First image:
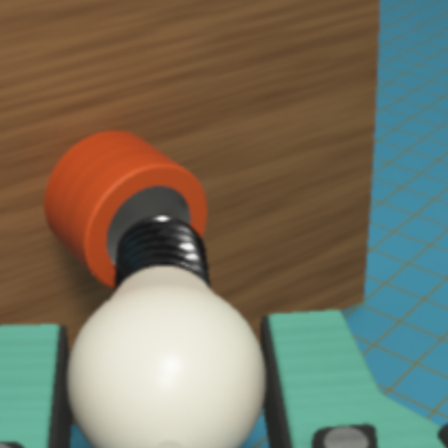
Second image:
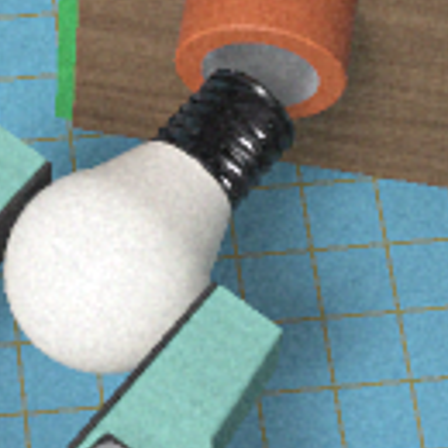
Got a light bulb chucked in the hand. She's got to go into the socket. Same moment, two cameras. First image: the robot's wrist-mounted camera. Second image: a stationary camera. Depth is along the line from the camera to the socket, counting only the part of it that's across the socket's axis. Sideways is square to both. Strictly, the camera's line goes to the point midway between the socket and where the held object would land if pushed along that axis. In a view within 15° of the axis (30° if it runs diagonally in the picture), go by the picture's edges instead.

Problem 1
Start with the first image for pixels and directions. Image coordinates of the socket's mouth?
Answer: [149, 230]

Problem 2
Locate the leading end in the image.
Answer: [160, 252]

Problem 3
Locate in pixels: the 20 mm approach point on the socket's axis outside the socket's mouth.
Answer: [222, 291]

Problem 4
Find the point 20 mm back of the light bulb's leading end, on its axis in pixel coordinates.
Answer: [164, 334]

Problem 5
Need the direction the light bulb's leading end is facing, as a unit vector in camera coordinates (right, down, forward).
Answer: [0.00, -0.45, 0.89]

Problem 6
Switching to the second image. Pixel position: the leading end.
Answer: [254, 106]

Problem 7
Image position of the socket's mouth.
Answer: [259, 75]

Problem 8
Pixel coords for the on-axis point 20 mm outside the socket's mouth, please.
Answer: [237, 212]

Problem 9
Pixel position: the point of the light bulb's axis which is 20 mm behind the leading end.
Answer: [156, 215]

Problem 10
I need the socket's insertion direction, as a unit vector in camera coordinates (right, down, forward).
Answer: [0.17, -0.83, 0.54]

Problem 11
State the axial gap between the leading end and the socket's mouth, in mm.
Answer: 3.3

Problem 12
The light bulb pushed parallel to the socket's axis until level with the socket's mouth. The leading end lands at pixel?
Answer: [258, 84]

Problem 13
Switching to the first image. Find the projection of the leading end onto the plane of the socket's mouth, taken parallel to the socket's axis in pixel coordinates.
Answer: [149, 243]

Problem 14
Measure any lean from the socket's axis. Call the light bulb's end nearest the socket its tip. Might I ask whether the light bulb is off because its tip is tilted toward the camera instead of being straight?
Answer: No

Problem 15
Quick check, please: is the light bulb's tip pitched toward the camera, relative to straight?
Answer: No

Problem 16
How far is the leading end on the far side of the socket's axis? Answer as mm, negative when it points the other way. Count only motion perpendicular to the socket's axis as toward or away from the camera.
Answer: +1.8

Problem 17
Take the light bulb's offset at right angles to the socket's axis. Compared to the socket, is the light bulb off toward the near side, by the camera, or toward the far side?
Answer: Toward the far side, 1.8 mm.

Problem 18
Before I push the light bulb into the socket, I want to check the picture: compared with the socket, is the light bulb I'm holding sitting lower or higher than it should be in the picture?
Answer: lower

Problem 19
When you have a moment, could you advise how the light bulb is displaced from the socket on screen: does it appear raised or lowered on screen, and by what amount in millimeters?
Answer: Lowered, 1.4 mm

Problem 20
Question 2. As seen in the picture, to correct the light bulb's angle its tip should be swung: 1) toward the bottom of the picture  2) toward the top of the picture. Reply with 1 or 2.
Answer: 1

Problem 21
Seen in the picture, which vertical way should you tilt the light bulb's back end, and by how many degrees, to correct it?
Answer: Up, 23.6°

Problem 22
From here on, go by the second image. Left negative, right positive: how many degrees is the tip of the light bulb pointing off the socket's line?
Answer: 29.2°

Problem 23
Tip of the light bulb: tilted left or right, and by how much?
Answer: Right by 29.2°
